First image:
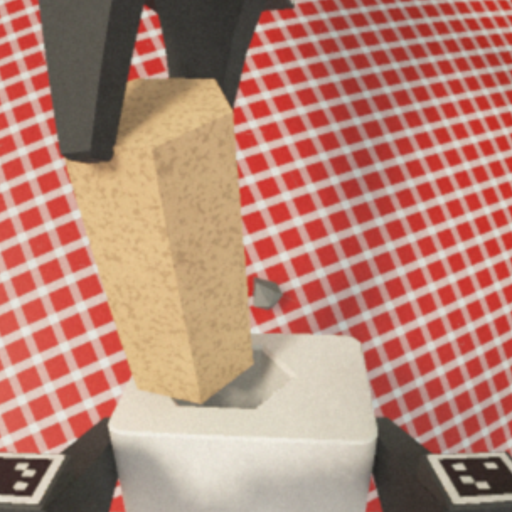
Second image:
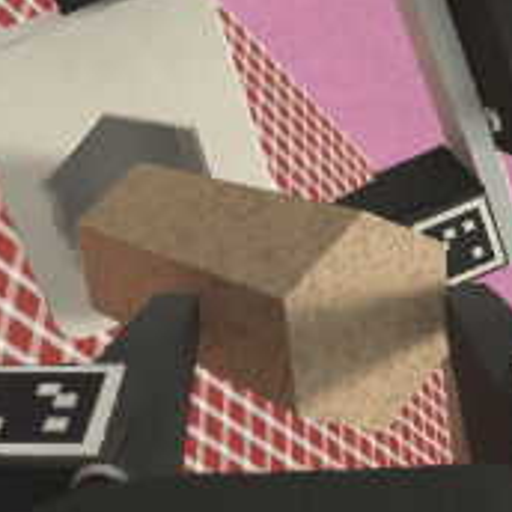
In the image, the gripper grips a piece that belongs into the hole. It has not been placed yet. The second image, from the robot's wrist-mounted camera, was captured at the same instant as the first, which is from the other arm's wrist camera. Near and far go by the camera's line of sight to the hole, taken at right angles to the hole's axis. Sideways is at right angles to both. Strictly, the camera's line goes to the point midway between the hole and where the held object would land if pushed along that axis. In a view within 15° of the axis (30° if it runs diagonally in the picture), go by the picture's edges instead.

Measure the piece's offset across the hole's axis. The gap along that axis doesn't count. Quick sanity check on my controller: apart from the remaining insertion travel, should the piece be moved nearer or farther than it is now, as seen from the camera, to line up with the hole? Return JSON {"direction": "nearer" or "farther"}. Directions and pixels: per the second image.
{"direction": "nearer"}
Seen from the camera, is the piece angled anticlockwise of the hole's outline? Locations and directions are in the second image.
No
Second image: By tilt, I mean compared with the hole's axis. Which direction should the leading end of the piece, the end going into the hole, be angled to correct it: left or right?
right
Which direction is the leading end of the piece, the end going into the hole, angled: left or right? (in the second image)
left
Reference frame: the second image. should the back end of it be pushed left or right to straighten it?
left
